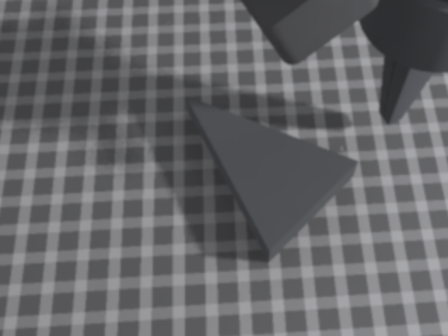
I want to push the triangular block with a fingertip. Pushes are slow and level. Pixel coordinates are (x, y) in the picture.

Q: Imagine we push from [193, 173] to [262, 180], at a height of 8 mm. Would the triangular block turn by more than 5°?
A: No
